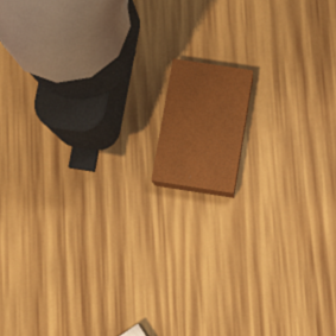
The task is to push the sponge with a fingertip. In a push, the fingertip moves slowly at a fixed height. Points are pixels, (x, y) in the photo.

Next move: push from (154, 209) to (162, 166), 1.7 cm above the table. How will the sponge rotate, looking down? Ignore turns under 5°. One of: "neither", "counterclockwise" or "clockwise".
clockwise
